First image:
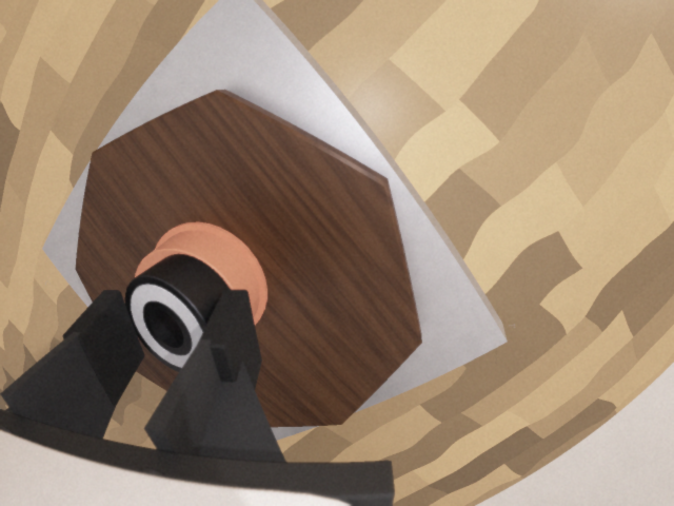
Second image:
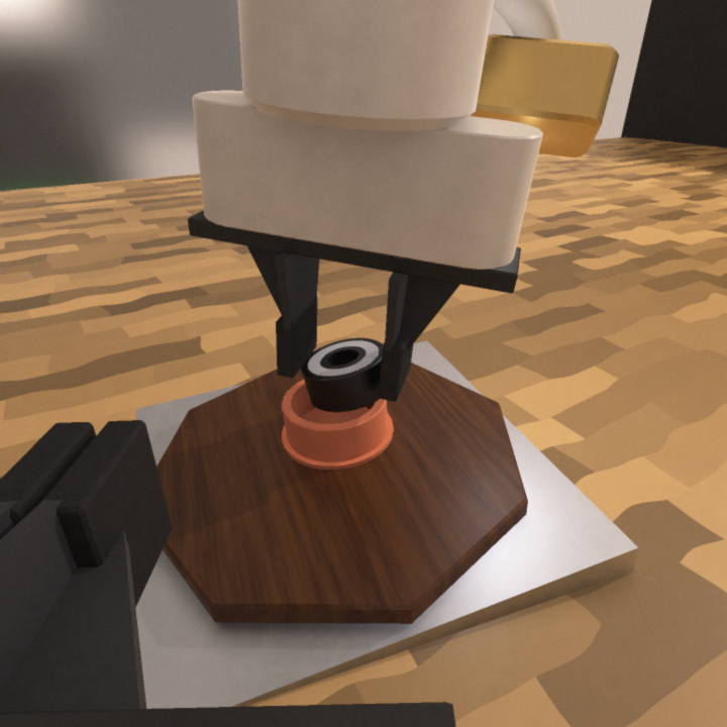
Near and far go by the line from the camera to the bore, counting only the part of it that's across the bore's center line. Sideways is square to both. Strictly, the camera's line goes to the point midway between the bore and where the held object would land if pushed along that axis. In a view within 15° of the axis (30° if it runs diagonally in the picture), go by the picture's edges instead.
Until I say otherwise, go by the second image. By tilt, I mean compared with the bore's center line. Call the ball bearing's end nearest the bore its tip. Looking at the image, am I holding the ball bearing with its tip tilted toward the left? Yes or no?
No

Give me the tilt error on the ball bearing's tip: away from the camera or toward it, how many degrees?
Toward the camera, 4°

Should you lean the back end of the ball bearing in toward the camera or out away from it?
toward

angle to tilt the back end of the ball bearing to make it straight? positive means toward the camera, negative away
+4°

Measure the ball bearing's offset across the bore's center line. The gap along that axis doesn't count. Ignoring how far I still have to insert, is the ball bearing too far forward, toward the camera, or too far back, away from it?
It's too far back.

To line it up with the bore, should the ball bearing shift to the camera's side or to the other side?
the camera's side

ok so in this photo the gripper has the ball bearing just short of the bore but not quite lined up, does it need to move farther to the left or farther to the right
farther to the left

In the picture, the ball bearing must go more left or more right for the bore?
More left
